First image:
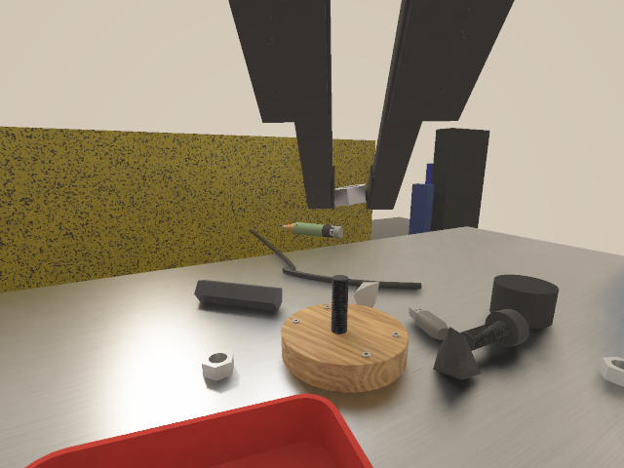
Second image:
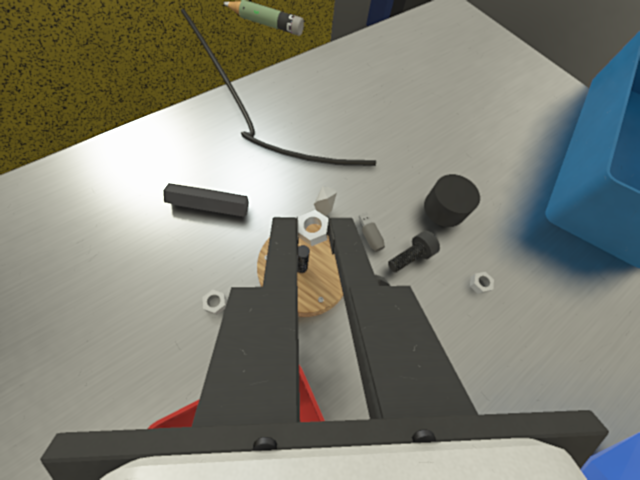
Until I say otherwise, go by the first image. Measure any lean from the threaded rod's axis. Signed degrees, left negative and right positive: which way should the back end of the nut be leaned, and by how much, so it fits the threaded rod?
+10°
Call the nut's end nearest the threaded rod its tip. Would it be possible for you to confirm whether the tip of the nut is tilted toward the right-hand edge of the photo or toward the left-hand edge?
It is tilted toward the right-hand edge.
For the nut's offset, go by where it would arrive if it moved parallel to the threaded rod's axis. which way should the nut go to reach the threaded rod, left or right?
left
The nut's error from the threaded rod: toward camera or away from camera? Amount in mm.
Toward camera, 7.1 mm.
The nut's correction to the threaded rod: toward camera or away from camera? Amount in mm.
Away from camera, 7.1 mm.
